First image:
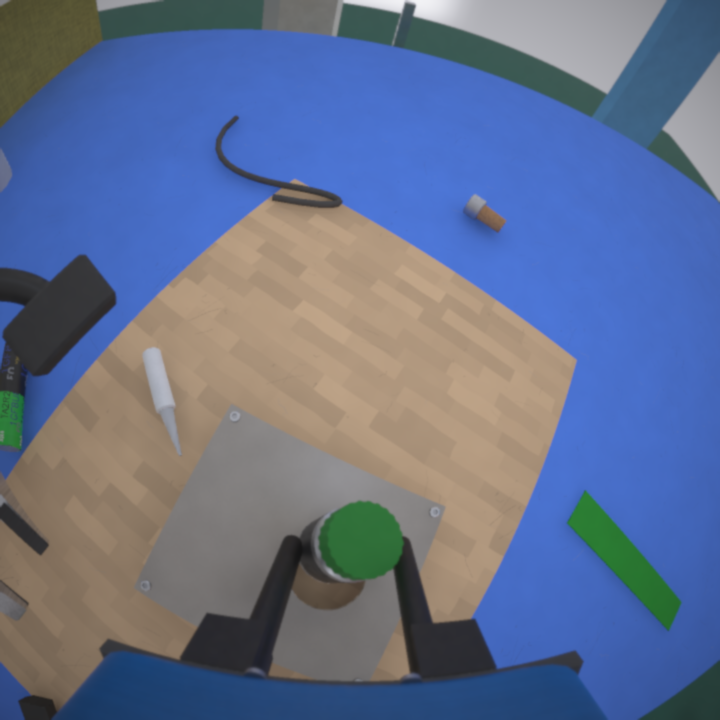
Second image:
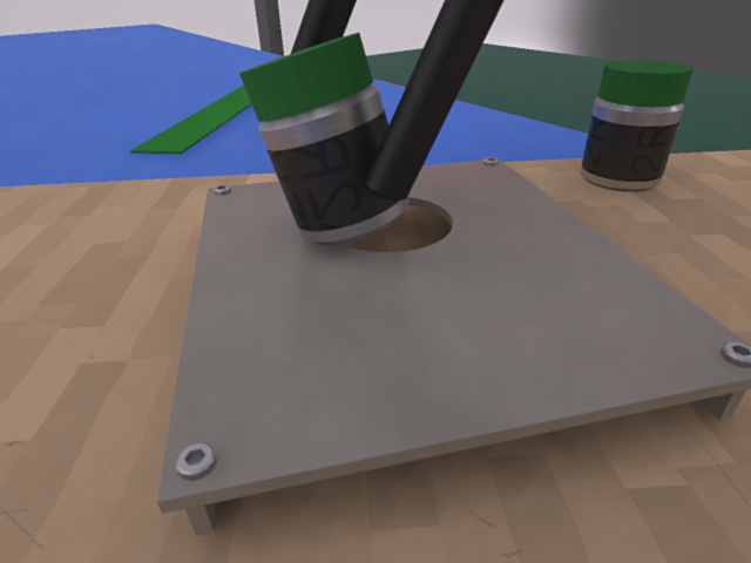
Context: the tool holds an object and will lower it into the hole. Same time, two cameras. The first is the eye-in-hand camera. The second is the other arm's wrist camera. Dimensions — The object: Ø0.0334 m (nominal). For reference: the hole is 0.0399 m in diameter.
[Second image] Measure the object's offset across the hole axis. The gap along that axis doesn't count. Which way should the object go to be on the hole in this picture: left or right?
right

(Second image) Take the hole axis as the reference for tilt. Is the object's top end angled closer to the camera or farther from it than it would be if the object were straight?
It's angled farther from the camera.

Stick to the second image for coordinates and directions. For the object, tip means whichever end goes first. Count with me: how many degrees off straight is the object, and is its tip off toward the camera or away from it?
4 degrees, toward the camera.

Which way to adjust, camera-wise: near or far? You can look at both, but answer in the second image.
Far.

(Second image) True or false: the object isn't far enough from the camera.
True

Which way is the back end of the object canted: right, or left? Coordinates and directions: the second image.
It's canted left.

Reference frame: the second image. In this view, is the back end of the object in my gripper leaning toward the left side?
Yes
